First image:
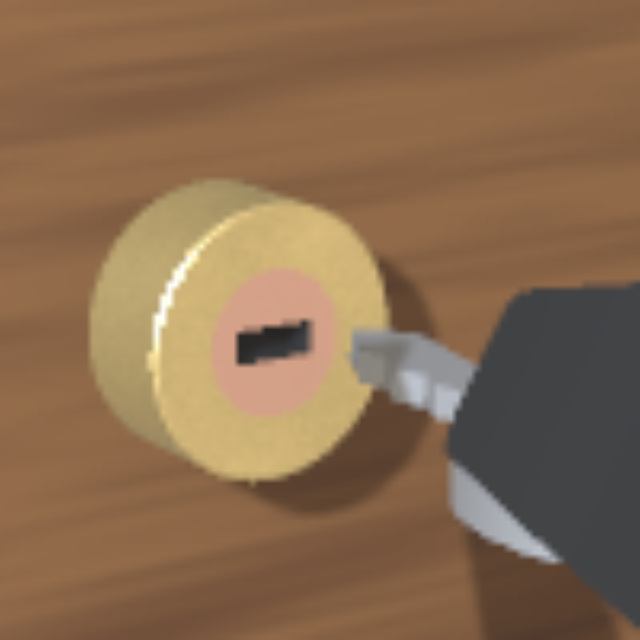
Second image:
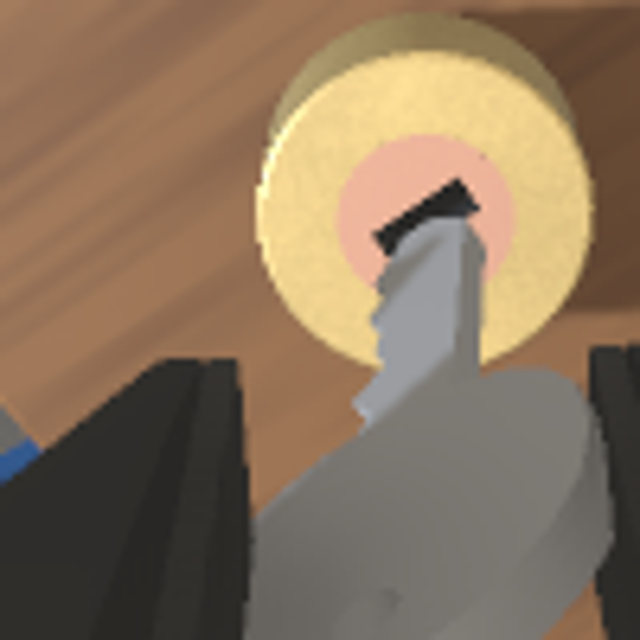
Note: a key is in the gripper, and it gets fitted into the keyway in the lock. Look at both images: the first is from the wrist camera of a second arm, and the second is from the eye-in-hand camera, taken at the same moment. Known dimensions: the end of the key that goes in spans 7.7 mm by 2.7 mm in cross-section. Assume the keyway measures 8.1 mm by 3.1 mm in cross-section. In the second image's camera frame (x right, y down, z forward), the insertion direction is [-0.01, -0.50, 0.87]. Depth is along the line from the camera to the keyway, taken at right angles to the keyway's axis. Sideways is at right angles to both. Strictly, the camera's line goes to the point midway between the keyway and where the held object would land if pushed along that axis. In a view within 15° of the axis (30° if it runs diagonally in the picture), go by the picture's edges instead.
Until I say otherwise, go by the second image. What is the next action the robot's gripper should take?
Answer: Tilt the key's tail end 4.0° right and 3.8° to the near side, pivoting on its leading end. Move the key 2.7 mm to the far side. Then slide it straight in.
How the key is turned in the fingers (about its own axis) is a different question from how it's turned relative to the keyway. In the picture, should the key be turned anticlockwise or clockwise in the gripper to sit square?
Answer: clockwise
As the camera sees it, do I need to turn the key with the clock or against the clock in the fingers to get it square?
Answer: with
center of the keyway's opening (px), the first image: (274, 342)
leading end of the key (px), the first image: (362, 345)
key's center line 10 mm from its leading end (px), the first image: (419, 375)
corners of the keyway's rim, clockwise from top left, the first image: (237, 332), (311, 319), (311, 353), (237, 366)
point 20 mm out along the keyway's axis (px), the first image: (400, 395)
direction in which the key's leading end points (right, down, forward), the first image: [-0.45, -0.07, 0.89]
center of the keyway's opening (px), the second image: (425, 221)
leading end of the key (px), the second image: (429, 241)
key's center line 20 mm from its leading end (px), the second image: (415, 373)
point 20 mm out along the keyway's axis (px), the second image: (431, 321)
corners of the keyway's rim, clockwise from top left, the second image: (370, 234), (458, 176), (481, 209), (393, 266)
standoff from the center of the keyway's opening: 11.8 mm
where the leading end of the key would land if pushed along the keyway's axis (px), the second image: (426, 187)
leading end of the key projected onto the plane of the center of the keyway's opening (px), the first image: (289, 316)
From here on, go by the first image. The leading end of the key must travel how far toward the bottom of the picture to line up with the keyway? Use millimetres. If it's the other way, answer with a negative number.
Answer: +2.7
